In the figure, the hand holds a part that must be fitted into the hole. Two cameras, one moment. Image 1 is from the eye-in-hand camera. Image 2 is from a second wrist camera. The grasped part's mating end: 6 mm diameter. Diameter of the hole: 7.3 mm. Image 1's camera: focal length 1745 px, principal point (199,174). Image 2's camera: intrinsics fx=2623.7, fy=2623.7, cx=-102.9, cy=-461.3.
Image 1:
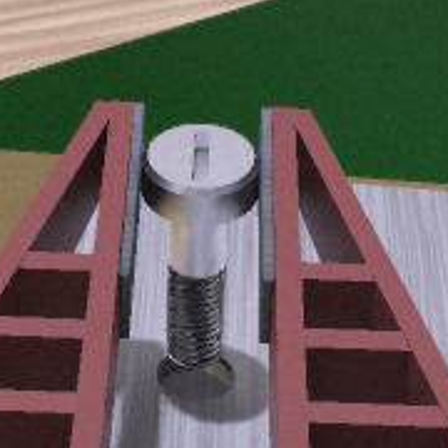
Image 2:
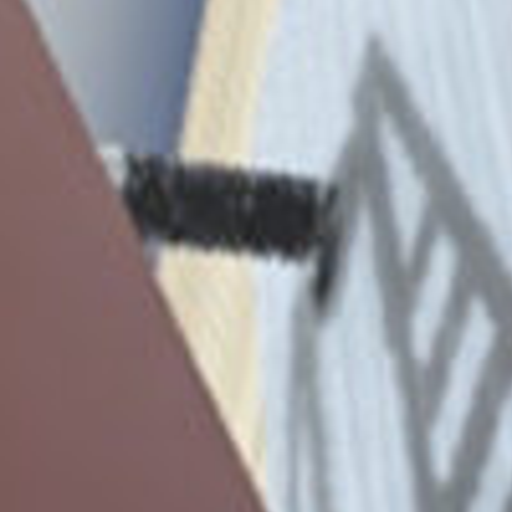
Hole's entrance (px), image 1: (195,374)
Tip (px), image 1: (193,350)
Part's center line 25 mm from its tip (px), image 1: (201,158)
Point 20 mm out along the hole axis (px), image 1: (210,214)
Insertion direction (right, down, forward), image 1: [-0.07, 0.83, 0.55]
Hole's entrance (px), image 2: (325,250)
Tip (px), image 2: (315,222)
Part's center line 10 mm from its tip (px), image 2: (154,200)
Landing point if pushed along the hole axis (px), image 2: (321,223)
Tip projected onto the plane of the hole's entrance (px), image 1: (193,353)

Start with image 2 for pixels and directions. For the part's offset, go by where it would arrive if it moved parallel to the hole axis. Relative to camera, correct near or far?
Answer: Near

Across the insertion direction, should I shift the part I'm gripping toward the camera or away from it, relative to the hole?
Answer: I should shift it toward the camera.

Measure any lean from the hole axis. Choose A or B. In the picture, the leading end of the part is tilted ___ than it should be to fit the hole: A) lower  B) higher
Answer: B

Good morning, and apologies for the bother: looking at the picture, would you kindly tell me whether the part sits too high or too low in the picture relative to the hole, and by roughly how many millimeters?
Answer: Too high, by 1.5 mm

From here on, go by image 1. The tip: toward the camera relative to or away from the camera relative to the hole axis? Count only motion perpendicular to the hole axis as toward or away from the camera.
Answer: Away
